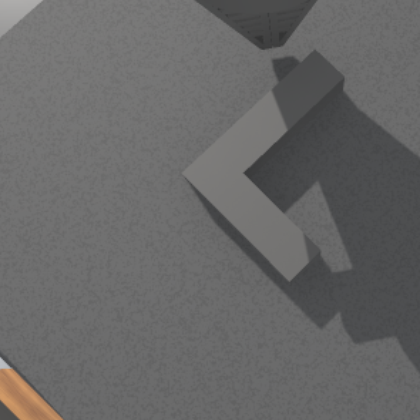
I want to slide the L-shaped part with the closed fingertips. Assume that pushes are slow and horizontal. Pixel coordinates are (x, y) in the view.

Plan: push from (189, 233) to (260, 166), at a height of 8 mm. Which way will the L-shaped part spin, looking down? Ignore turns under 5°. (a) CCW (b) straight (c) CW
b
